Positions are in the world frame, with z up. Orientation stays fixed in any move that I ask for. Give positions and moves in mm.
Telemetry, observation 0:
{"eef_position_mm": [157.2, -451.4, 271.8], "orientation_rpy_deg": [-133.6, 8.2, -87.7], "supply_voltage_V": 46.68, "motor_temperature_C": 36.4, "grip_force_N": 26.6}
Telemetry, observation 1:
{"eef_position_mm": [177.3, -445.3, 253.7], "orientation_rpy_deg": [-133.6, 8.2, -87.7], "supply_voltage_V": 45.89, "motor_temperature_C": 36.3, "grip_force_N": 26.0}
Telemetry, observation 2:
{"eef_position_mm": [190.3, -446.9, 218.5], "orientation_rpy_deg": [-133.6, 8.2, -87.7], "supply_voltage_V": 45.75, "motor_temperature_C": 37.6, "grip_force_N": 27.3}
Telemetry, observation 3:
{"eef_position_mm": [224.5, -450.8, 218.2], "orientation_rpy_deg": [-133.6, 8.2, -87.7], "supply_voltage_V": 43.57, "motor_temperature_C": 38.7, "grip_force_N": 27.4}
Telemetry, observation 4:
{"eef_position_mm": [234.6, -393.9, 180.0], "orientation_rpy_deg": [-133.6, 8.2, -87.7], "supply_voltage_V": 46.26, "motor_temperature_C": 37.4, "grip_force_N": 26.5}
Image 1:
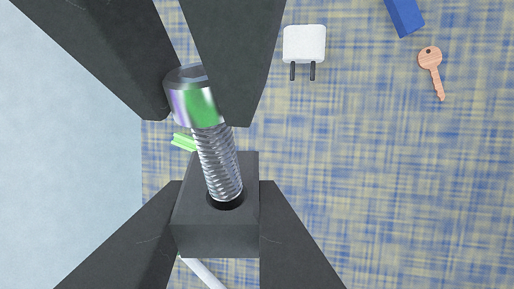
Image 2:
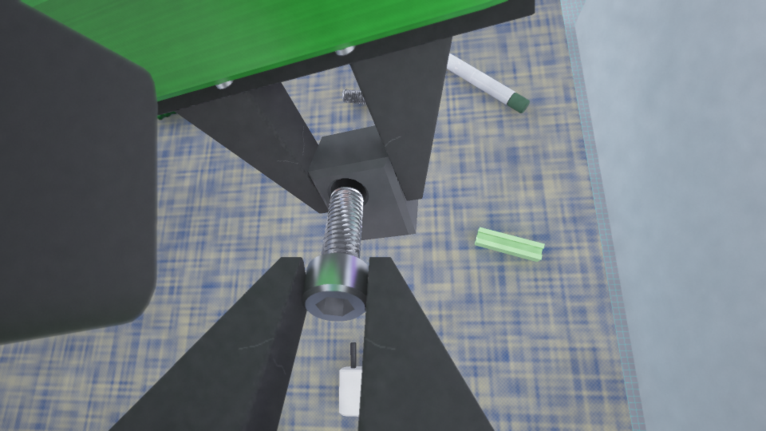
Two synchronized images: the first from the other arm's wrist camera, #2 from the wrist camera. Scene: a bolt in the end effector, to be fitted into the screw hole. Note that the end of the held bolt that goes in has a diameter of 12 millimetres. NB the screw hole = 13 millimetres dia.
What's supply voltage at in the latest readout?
46.26 V

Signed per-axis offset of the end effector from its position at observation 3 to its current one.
[10.1, 56.9, -38.2]
